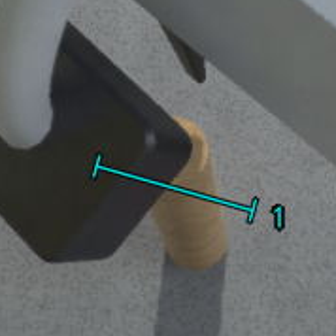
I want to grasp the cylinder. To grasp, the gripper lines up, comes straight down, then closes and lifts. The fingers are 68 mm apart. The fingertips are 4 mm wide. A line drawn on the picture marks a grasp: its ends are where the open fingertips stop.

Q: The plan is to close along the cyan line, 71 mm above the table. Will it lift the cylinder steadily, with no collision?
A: Yes.
